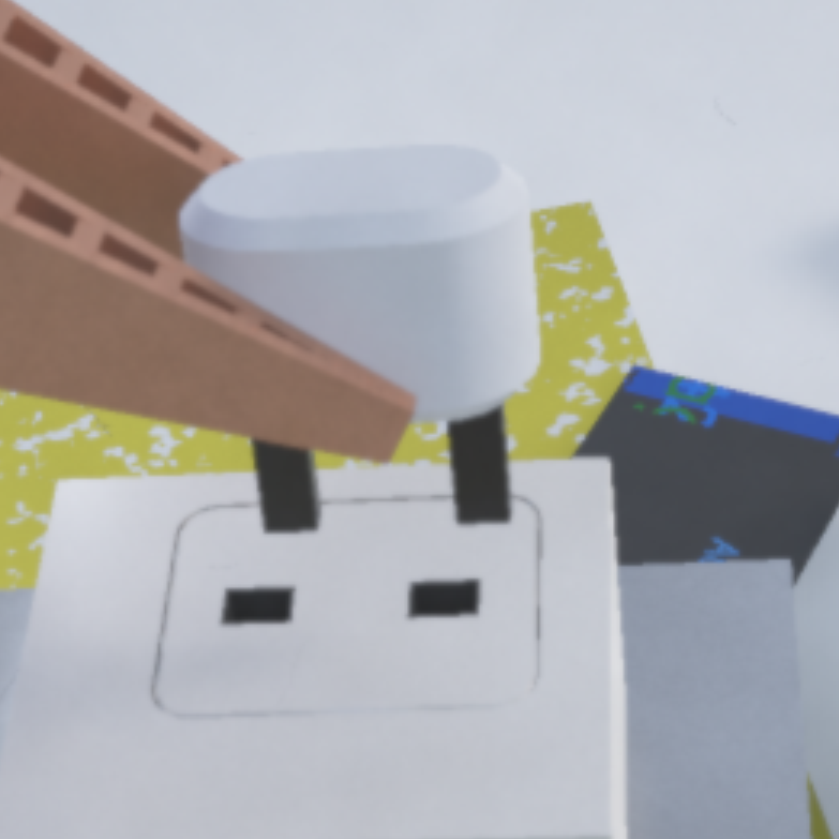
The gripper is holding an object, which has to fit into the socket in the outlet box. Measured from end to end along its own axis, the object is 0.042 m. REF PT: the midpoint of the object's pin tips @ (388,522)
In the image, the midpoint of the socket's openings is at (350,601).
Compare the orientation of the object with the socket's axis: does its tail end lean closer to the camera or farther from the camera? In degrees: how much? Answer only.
farther, 14°
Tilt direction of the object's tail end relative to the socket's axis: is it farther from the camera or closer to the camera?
farther
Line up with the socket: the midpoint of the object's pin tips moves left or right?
left
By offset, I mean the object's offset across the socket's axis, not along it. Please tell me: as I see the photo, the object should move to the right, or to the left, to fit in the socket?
To the left
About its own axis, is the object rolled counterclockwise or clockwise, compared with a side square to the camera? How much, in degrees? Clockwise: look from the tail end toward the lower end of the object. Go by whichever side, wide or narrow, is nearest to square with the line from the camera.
clockwise, 8°
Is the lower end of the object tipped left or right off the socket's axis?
left
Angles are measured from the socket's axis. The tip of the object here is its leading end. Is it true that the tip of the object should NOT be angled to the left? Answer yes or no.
yes
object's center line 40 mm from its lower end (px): (352,195)
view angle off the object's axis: 61°
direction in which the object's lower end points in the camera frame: [0.08, 0.85, 0.52]
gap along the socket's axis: 12 mm
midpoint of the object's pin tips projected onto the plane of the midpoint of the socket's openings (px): (399,599)
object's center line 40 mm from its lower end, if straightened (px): (348,241)
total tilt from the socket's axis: 14°
